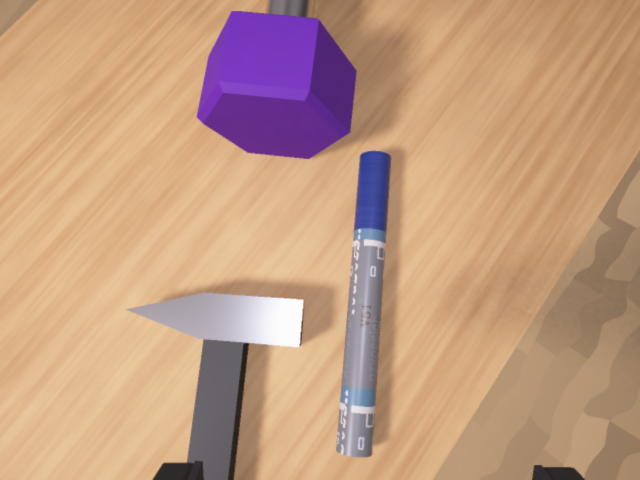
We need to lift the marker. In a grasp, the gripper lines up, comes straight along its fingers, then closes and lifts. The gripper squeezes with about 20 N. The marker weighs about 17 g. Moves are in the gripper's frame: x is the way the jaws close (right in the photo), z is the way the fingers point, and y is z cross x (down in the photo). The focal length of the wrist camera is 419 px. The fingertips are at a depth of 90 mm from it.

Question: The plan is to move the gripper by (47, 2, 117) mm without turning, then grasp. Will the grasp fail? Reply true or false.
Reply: true
